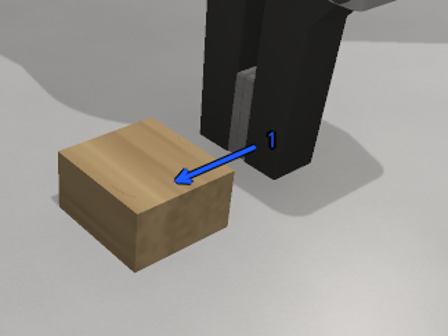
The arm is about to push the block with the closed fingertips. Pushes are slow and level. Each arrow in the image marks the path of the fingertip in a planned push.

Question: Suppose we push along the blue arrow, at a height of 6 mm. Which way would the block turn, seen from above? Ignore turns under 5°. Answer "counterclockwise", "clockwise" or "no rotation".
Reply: no rotation

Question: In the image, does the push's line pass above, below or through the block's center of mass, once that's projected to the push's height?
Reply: Through it

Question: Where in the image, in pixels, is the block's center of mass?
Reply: [143, 189]

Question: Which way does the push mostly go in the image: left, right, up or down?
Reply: left
